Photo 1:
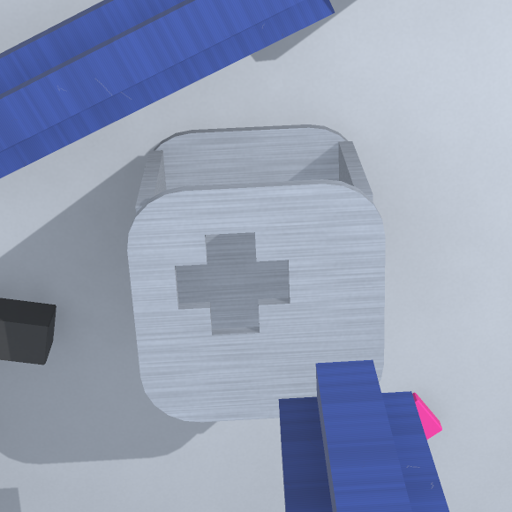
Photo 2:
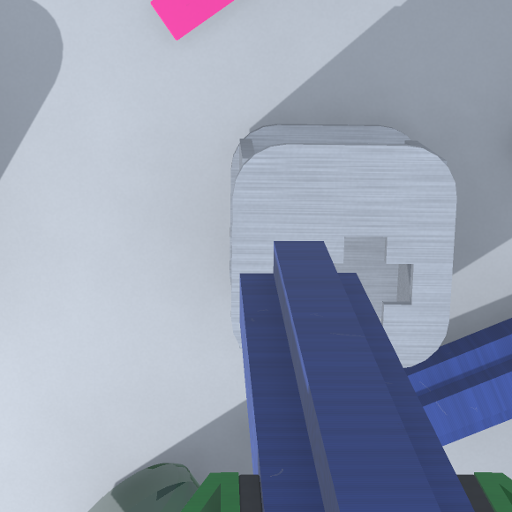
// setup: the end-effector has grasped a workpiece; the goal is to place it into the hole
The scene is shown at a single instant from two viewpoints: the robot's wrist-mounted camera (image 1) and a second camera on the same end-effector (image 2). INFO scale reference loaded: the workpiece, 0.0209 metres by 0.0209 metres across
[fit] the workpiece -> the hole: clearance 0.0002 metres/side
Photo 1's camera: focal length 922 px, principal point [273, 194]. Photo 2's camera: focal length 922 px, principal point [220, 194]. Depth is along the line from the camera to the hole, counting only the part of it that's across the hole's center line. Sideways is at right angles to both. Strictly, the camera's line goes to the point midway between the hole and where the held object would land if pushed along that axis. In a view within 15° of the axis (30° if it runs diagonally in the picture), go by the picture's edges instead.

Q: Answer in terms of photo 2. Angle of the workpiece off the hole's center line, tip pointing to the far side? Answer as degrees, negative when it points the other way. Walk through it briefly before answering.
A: If it were straight, the workpiece would be seen about 18° from end-on
It's seen about 20° from end-on
Its back end leans 20 - 18 = 2° to the far side, so its tip points to the near side
Final answer: -2
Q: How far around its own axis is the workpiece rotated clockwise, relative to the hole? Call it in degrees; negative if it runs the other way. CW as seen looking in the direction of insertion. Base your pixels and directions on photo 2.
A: -1
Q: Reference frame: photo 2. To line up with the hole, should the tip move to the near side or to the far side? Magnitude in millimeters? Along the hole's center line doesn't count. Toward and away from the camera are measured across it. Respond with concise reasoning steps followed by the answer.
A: Photo 2: tip at [297, 296], hole at [363, 284]
Photo 1: tip at [345, 419], hole at [232, 284]
Let g be the gap along the axis, d the offset away from photo 2's camera, and s the offset to the right in photo 2
s ≈ -13.0 mm
In photo 2 it looks -3.3 mm out along the axis: 0.32 g + 0.94 d + 0.09 s = -3.3
In photo 1 it looks 21.4 mm out along the axis: 0.46 g - 0.8 d + 0.38 s = 21.4
Solving: g = 33.5 mm, d = -13.7 mm
Final answer: far side, 13.7 mm
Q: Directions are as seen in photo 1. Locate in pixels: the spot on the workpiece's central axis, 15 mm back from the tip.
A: [356, 478]
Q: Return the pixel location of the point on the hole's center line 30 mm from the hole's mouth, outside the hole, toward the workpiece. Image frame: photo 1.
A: [233, 372]
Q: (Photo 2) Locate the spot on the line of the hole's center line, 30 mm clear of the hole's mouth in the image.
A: [388, 331]
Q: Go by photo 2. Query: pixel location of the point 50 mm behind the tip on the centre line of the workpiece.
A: [334, 428]
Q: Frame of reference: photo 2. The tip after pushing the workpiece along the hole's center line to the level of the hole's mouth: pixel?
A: [284, 249]
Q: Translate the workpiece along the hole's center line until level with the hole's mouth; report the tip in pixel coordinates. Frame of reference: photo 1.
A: [325, 315]
